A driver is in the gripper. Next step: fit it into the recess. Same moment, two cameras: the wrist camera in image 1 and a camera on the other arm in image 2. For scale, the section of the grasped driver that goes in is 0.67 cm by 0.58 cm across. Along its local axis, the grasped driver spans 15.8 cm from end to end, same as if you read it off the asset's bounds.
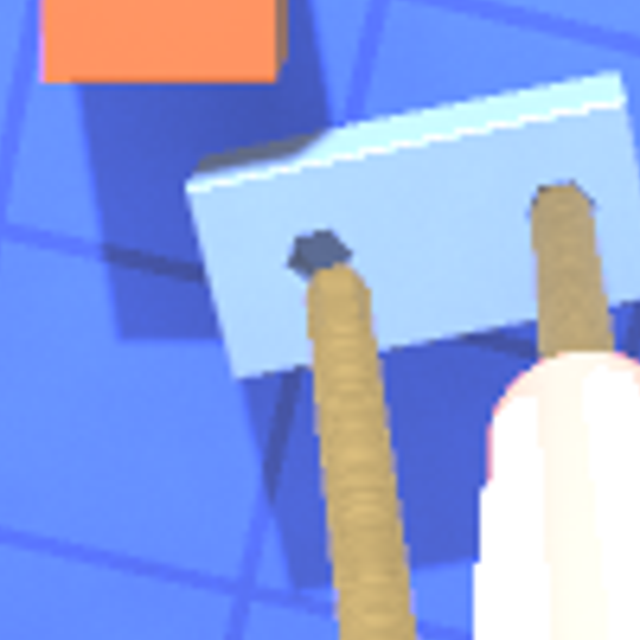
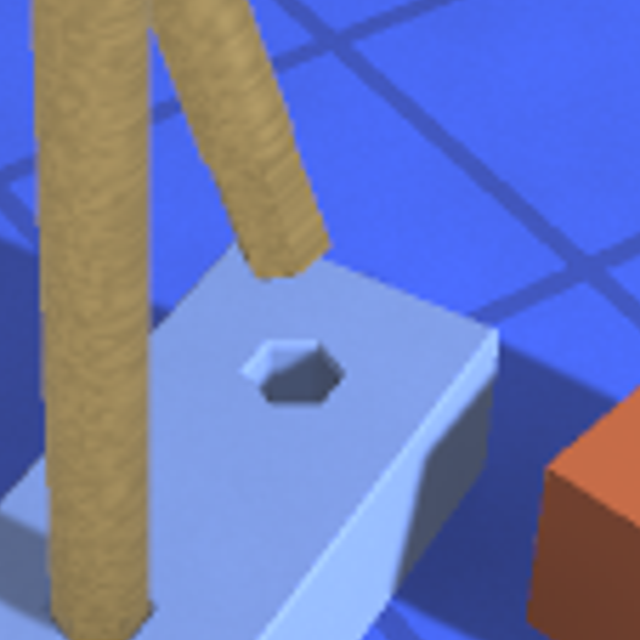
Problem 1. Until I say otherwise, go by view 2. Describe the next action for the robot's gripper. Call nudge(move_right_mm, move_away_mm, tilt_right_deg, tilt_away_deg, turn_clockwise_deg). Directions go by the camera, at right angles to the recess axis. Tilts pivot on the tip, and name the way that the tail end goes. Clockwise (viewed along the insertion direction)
nudge(0.8, 2.8, 19, -7, -10)

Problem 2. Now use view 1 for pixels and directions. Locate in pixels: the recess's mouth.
x=320, y=261

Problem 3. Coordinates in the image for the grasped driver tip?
x=336, y=287

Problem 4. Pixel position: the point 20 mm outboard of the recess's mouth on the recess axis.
x=307, y=315

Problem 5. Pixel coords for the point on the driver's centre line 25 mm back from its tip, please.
x=354, y=439

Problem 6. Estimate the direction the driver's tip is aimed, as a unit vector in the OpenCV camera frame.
[-0.11, -0.66, 0.75]

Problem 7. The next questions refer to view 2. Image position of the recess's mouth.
x=293, y=372

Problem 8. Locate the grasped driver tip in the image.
x=288, y=255

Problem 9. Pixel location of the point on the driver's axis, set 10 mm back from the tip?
x=246, y=141

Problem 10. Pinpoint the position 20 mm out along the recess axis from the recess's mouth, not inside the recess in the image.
x=303, y=169

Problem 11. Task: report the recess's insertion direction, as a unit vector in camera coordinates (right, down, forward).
[-0.01, 0.78, 0.63]

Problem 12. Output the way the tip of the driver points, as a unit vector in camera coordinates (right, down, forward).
[0.30, 0.82, 0.49]

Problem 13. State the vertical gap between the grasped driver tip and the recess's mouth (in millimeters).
14.3

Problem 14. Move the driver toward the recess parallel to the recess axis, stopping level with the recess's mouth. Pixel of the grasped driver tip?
x=282, y=398

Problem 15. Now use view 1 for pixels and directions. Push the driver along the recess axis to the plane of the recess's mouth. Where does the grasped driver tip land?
x=344, y=250

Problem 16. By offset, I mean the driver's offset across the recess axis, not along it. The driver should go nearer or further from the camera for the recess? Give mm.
Further, 1.8 mm.

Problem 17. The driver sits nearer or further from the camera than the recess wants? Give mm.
Nearer, 1.8 mm.
